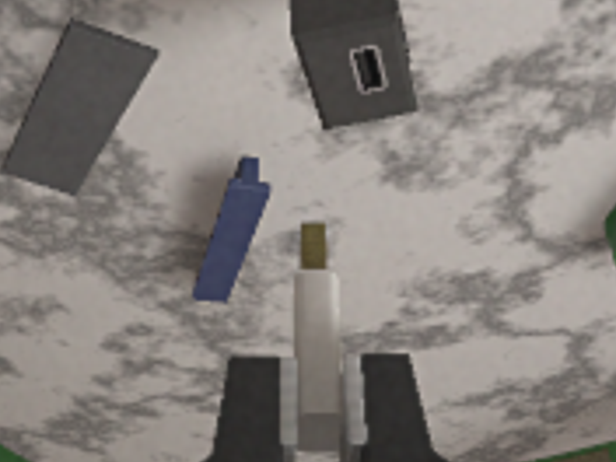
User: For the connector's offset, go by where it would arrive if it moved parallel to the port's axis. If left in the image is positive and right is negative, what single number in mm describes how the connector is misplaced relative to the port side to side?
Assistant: +15 mm

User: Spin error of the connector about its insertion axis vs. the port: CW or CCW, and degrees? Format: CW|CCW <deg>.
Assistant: CW 15

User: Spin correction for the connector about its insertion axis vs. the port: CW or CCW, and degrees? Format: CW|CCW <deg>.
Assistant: CCW 15

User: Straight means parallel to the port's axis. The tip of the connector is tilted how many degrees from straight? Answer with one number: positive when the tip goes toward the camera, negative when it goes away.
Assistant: -5°

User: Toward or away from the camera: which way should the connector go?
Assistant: Toward the camera

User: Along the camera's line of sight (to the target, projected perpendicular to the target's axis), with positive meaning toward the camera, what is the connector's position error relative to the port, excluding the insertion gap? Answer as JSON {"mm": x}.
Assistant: {"mm": -2}
